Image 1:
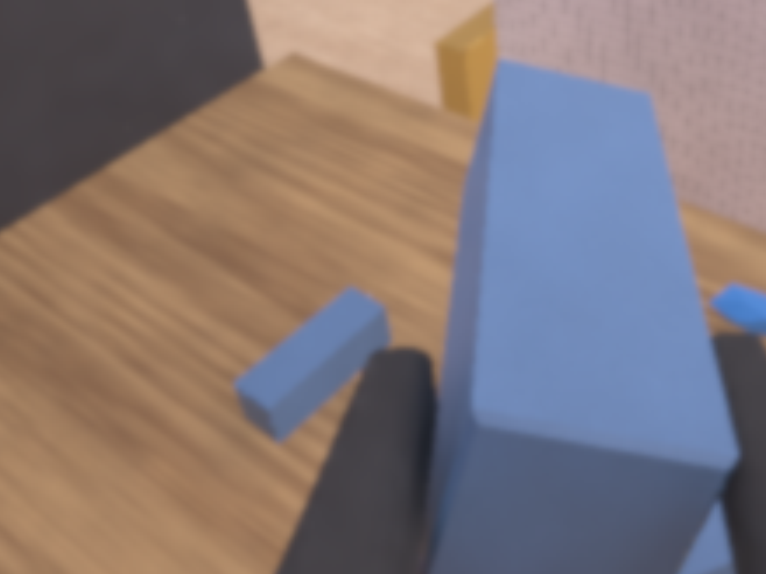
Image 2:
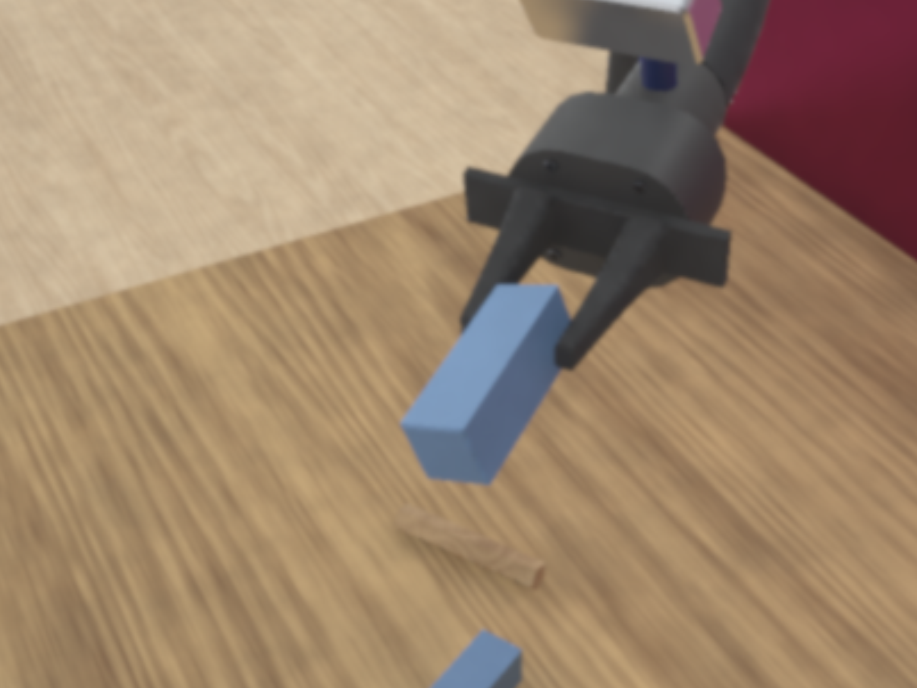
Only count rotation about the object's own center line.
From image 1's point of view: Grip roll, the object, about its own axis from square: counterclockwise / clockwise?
clockwise
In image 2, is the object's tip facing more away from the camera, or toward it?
toward
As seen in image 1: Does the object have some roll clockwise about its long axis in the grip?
yes
